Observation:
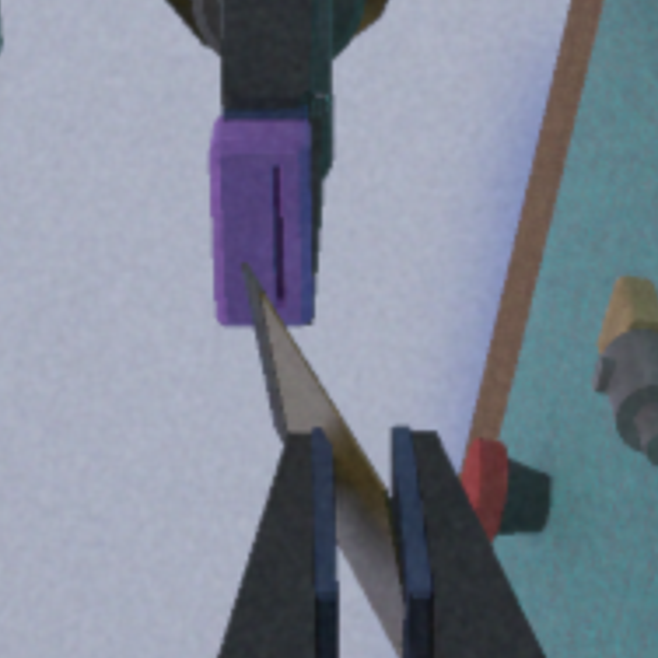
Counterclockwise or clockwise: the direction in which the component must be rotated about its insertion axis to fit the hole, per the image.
clockwise
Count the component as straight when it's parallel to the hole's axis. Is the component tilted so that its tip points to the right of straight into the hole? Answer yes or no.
no
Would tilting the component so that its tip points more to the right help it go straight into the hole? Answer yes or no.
yes
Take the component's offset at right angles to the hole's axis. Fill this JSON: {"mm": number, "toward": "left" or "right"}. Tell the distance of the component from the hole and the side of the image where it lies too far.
{"mm": 2.0, "toward": "left"}
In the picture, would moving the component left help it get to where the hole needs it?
No
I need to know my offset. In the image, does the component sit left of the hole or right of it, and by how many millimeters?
Left of it, 2.0 mm
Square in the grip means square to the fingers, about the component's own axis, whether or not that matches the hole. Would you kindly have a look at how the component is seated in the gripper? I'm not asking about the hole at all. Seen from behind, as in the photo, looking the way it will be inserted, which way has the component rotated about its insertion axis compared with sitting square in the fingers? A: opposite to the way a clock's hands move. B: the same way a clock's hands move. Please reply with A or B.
A
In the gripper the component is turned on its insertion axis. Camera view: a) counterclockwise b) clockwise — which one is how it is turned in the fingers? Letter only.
a
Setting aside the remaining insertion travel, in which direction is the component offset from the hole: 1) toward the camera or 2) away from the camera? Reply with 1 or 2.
1
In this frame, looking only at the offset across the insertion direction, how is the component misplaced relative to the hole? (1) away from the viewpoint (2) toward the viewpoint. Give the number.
2
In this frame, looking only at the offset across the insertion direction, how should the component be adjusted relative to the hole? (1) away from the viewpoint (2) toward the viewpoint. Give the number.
1
